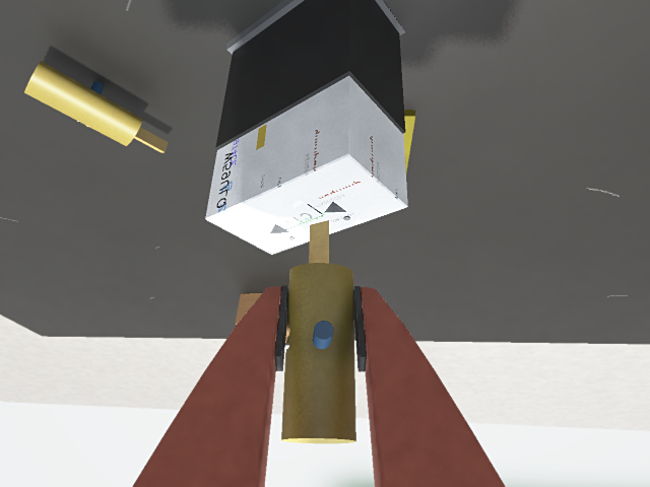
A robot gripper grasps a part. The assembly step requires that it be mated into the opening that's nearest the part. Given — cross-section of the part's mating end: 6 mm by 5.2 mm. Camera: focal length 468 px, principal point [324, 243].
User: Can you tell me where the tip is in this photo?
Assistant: [322, 225]
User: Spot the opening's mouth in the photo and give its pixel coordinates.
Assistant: [334, 208]
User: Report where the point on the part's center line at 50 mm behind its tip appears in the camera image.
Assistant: [319, 415]
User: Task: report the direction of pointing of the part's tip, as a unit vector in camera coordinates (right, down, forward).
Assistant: [0.01, -0.88, 0.47]
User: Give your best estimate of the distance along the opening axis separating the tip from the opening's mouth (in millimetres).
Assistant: 7 mm
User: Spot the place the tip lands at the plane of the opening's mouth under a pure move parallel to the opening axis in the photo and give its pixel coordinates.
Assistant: [323, 204]
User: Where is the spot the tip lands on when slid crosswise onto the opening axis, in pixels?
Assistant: [334, 228]
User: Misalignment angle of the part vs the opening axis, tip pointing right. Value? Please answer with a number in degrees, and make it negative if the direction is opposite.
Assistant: -1
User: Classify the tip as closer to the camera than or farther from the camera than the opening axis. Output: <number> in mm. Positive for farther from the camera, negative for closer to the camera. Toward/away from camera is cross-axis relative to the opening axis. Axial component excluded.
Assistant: -2
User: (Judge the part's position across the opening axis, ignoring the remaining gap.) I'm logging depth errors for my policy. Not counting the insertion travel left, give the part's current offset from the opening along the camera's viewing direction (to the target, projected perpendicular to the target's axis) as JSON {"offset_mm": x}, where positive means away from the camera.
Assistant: {"offset_mm": -2}
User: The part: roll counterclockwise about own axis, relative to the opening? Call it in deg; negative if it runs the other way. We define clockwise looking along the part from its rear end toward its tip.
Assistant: -42
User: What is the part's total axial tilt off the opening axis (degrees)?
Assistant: 1°
